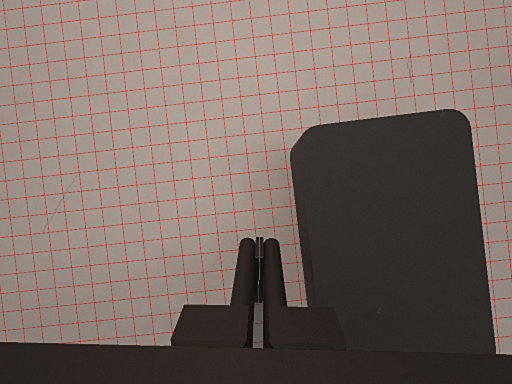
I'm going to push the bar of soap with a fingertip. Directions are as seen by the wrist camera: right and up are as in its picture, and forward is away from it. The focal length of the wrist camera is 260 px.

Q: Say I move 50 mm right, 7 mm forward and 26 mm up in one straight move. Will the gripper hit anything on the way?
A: Yes.

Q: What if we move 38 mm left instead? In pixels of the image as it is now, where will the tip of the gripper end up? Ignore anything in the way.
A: (163, 258)

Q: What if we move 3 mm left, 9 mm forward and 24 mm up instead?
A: (252, 198)

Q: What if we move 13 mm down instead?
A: (259, 290)

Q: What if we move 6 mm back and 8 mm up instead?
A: (259, 241)
